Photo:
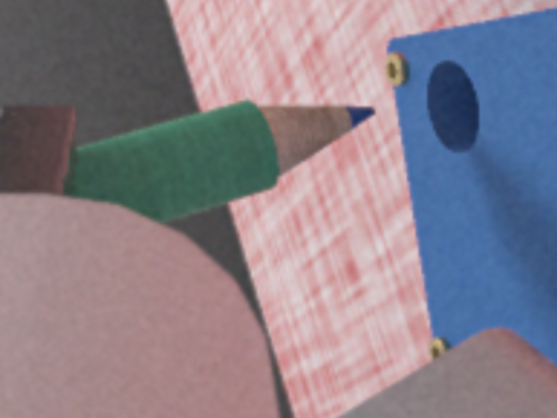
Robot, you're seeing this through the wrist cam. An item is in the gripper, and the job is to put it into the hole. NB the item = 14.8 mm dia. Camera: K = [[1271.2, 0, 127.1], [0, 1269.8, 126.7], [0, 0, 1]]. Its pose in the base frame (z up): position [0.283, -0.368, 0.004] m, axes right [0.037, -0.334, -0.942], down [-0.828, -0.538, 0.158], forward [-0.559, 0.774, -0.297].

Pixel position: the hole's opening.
(452, 107)
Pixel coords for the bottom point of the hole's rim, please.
(460, 153)
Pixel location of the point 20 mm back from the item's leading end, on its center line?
(260, 143)
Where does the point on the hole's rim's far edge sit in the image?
(428, 111)
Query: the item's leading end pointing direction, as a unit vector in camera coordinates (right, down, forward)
[0.93, -0.27, 0.24]
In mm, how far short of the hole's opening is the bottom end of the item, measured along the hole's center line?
11.9 mm
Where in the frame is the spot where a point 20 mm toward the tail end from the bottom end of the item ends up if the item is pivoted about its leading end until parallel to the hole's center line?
(260, 130)
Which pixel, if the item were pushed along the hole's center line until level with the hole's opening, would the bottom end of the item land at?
(436, 99)
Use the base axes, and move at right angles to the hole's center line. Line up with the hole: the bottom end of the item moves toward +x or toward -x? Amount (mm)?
1.3 mm +x
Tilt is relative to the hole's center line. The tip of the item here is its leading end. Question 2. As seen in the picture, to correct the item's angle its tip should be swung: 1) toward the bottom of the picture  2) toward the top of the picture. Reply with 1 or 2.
1
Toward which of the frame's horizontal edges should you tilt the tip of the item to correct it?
Toward the bottom edge
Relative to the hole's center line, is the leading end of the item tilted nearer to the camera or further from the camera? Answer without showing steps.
Nearer
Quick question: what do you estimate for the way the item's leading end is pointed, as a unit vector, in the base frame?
[0.12, 0.02, -0.99]
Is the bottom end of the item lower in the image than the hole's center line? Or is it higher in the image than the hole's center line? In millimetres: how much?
1.7 mm higher
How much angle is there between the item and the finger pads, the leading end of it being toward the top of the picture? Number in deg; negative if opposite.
8.5
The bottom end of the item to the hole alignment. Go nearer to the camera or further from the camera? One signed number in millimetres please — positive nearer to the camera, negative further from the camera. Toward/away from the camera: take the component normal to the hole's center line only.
4.3
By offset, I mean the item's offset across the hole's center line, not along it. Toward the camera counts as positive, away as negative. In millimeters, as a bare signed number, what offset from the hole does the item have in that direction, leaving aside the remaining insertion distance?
-4.3
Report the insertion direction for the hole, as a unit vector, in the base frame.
[0.00, 0.00, -1.00]
